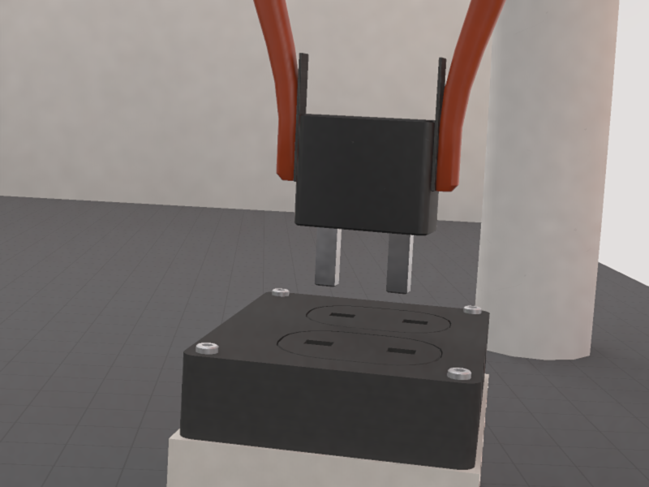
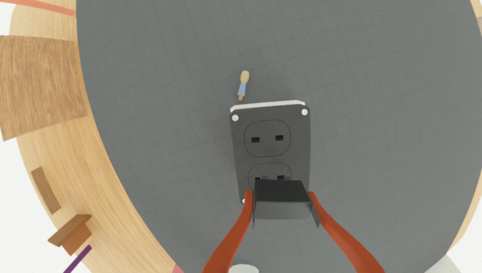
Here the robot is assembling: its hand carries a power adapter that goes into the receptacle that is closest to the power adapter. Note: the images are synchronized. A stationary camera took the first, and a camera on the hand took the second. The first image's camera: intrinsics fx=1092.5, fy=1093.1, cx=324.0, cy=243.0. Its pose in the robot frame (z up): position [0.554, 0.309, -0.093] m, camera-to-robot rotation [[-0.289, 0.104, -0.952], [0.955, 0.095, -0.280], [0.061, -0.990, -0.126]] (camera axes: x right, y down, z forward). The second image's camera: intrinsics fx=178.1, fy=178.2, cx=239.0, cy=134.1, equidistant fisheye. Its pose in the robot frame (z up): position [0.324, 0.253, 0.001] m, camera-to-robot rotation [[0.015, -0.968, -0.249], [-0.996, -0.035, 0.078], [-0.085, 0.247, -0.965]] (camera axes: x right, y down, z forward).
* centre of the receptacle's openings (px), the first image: (378, 318)
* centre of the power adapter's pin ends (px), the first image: (361, 289)
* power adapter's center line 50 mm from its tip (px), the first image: (370, 118)
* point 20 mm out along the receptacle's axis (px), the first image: (383, 252)
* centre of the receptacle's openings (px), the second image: (269, 178)
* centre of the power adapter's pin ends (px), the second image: (275, 177)
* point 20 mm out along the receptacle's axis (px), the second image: (271, 189)
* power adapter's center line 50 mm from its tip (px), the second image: (283, 211)
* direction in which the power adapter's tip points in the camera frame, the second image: [0.07, -0.25, 0.97]
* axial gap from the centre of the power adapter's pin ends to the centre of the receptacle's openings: 9.5 mm
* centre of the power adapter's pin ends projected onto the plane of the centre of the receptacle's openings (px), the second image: (274, 173)
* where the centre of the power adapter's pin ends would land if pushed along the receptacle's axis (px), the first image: (359, 320)
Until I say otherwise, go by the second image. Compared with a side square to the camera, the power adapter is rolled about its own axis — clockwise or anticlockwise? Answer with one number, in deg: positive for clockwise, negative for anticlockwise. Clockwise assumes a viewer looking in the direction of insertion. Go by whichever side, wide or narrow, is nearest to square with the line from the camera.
19
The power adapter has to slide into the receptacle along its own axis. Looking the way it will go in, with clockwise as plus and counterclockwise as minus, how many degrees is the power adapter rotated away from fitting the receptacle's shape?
+8°
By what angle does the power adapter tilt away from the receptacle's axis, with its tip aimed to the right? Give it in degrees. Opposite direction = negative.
-1
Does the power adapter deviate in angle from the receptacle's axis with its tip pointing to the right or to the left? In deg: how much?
left, 1°
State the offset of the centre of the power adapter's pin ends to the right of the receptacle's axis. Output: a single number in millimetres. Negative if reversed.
5.6
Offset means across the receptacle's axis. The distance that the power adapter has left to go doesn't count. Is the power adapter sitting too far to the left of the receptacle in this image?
No
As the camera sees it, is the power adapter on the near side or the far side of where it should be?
the near side
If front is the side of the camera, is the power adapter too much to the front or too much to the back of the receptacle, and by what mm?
Too much to the front, 5.0 mm.
